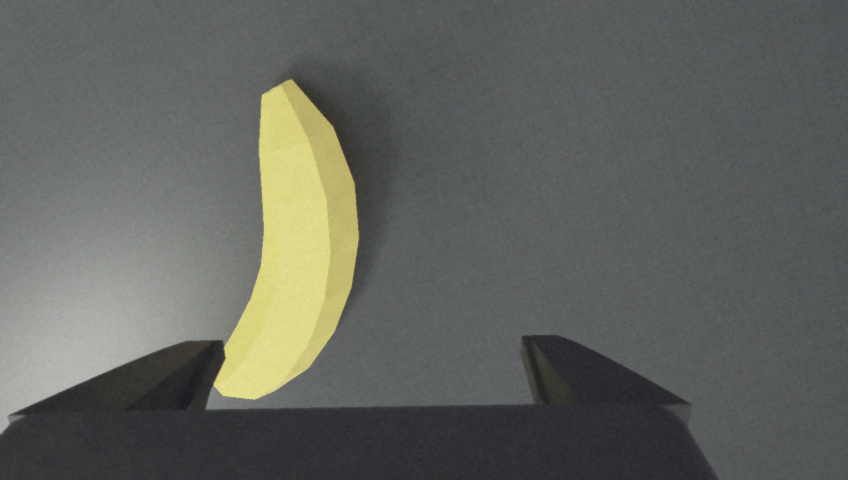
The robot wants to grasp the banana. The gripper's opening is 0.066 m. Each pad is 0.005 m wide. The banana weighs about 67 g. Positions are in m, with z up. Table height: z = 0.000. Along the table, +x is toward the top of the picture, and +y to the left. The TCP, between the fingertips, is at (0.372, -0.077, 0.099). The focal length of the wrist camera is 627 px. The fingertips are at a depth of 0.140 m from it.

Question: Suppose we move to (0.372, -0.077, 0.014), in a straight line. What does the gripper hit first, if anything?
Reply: The banana

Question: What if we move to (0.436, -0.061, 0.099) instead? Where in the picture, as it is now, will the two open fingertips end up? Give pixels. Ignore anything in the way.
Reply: (91, 52) and (453, 48)
